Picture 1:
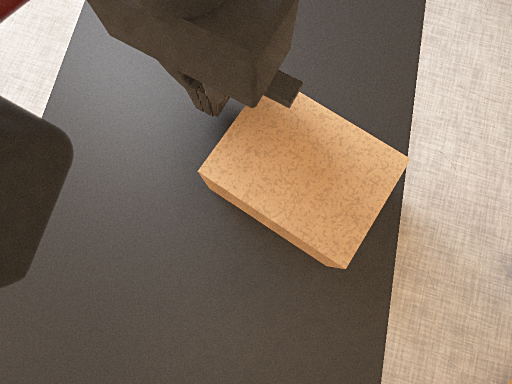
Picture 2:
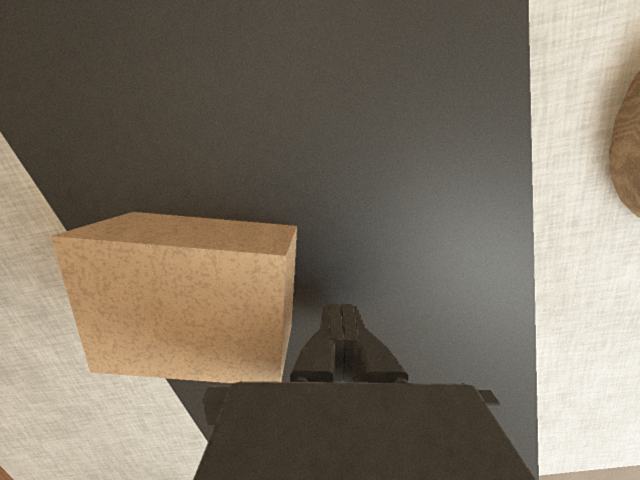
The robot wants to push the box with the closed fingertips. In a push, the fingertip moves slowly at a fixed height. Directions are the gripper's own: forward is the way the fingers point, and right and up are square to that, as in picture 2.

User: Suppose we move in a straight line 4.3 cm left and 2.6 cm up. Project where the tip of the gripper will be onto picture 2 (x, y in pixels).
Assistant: (259, 280)

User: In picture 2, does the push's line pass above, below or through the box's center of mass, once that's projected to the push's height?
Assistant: Above it

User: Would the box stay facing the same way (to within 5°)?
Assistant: No.
